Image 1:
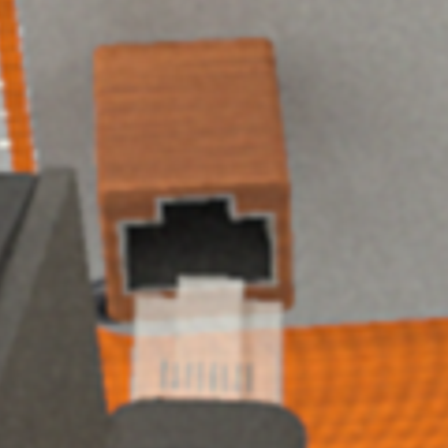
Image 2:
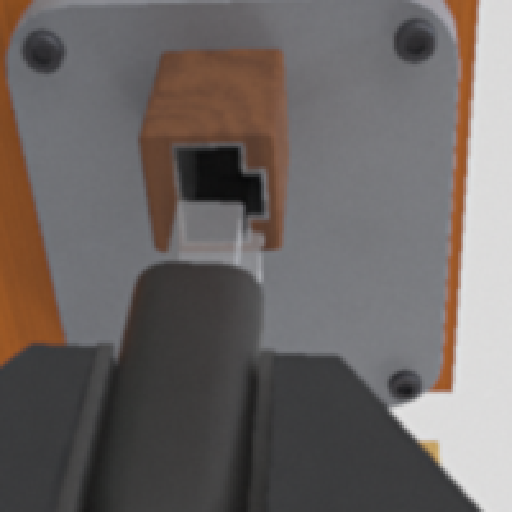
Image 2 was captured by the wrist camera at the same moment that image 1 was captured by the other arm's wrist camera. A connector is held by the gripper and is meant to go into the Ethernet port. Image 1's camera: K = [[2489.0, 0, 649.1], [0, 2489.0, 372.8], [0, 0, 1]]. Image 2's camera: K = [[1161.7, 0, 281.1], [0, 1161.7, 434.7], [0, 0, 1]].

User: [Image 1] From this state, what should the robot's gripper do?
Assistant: Swing the connector's rear end 4 deg to the right, pivoting on its tip. Roll it 5 deg anticlockwise, as seen from its rear end. Move the connector 0.7 mm further from the camera. Then push it straight in.
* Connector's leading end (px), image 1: [208, 328]
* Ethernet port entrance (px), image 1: [198, 253]
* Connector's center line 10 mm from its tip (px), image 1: [206, 410]
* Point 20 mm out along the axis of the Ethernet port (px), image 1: [210, 414]
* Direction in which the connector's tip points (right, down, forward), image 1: [-0.11, -0.66, 0.74]
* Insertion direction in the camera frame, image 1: [-0.18, -0.67, 0.72]
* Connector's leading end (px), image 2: [210, 250]
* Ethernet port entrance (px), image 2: [212, 195]
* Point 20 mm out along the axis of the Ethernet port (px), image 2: [195, 300]
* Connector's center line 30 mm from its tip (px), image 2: [186, 424]
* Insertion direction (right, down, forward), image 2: [0.04, -0.68, 0.73]
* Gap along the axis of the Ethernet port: 10.5 mm
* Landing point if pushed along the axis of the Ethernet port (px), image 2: [218, 197]
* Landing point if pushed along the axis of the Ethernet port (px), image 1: [202, 247]
